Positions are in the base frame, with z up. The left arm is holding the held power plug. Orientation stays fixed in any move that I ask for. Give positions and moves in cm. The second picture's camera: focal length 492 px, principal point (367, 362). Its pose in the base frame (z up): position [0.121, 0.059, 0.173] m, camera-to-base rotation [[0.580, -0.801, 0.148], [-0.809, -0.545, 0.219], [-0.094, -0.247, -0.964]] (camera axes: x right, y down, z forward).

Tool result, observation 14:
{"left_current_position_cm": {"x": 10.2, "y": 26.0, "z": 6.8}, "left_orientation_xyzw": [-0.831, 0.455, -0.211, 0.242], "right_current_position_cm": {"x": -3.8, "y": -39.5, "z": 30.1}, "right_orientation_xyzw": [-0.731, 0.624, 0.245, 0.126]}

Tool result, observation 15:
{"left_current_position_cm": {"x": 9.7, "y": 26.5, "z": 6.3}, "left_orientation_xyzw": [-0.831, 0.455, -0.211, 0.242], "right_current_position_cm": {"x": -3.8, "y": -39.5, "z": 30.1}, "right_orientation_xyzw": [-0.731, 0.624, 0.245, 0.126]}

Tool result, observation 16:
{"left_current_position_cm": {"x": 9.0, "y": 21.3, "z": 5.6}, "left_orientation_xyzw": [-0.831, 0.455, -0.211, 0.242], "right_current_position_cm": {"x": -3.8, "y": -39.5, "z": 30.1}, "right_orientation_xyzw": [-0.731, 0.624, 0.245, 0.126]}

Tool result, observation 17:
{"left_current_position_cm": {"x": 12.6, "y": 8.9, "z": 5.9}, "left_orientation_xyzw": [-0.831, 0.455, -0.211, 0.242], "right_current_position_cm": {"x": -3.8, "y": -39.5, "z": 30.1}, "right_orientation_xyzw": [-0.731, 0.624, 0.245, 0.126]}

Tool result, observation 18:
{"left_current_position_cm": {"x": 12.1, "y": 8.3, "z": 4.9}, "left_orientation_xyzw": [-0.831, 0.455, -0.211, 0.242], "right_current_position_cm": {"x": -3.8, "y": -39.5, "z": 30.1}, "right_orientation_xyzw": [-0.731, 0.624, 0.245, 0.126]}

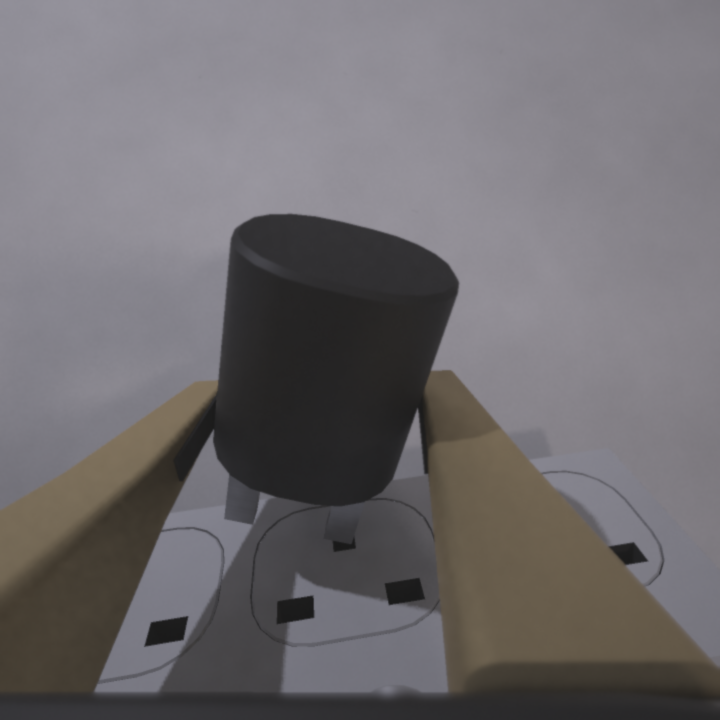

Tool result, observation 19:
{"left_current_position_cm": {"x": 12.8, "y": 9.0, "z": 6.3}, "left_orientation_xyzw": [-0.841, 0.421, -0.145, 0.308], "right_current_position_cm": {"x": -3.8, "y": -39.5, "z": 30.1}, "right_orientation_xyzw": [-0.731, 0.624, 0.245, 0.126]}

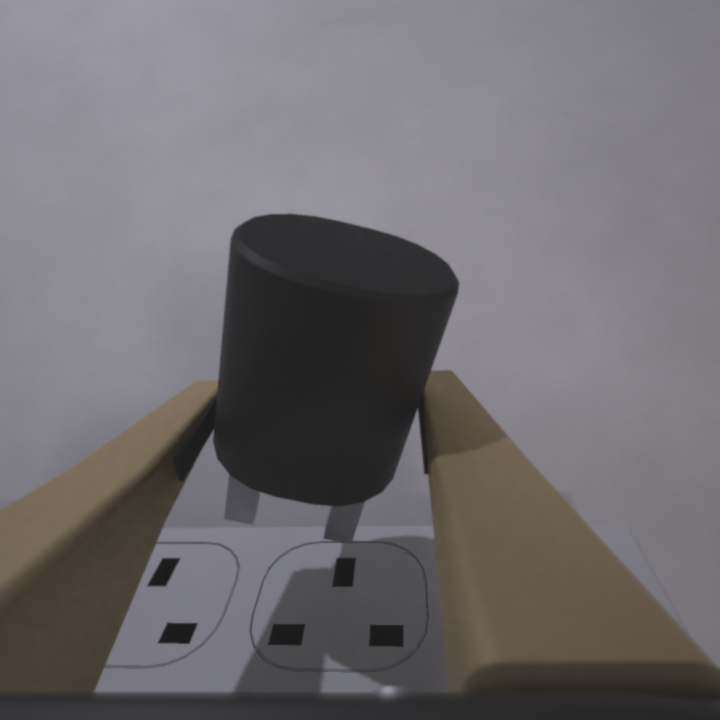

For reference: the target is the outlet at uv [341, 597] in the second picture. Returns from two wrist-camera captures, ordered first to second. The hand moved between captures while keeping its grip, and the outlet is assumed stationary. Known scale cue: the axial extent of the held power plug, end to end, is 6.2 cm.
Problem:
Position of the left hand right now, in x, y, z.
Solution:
{"x": 12.8, "y": 9.0, "z": 6.3}
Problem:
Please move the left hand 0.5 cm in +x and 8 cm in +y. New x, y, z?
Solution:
{"x": 13.3, "y": 17.0, "z": 6.3}
